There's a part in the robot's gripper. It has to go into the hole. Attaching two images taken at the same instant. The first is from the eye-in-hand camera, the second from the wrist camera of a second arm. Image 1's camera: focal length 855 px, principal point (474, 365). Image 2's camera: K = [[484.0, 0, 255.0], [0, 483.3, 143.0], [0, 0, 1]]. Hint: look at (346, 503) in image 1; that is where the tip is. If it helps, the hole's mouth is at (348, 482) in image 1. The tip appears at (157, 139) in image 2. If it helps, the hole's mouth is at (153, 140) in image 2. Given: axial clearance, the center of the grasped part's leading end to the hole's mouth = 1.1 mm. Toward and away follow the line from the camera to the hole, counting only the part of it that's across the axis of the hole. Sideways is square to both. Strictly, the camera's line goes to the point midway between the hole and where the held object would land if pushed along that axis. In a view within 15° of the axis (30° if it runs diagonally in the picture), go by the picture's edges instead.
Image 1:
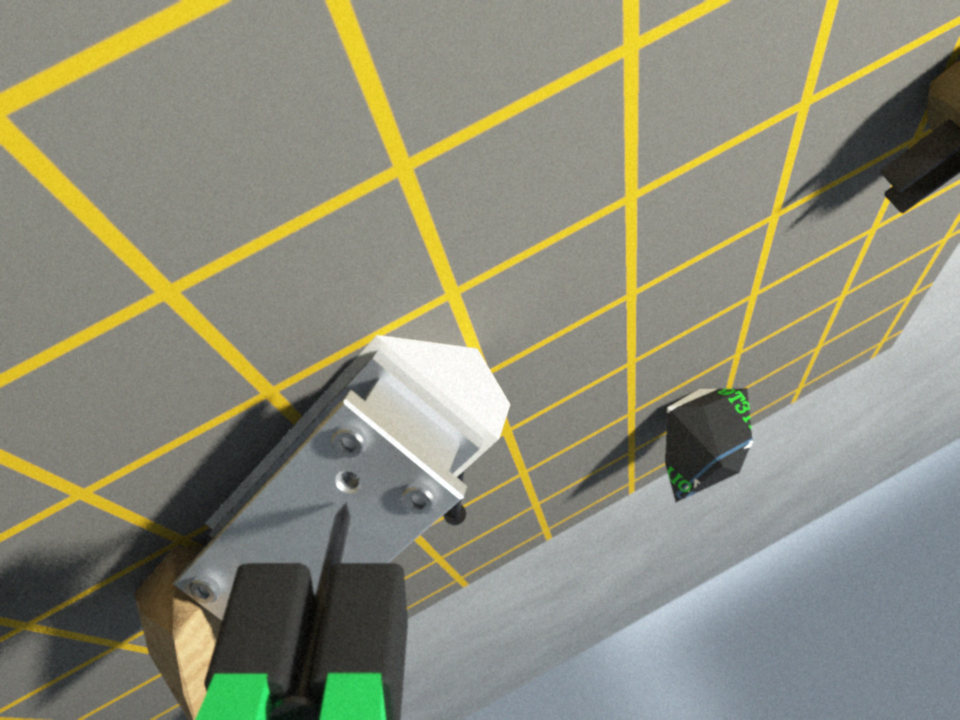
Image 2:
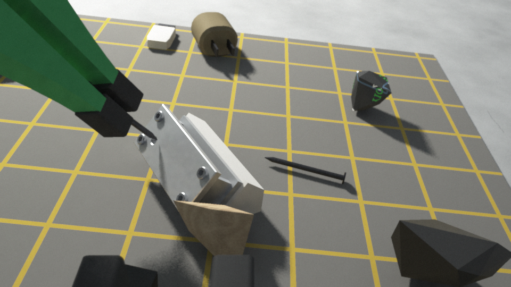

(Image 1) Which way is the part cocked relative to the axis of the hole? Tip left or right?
left
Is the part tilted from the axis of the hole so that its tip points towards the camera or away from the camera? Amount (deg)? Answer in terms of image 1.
away, 5 deg
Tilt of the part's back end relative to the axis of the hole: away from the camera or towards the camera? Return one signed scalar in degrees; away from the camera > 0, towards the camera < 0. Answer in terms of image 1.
-5
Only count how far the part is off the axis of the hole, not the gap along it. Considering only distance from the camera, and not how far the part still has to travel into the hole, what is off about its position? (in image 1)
It is too far from the camera
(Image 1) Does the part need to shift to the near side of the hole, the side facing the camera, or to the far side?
near
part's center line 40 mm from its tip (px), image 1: (306, 676)
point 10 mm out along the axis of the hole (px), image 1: (329, 515)
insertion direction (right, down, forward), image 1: [0.19, -0.45, 0.87]
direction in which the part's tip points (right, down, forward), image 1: [0.00, -0.45, 0.89]
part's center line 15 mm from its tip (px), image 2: (136, 124)
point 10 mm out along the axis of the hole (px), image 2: (139, 134)
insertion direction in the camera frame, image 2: [0.58, 0.32, 0.74]
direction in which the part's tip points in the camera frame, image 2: [0.55, 0.50, 0.67]
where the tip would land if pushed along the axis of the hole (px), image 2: (158, 140)
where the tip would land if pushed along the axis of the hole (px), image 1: (348, 499)
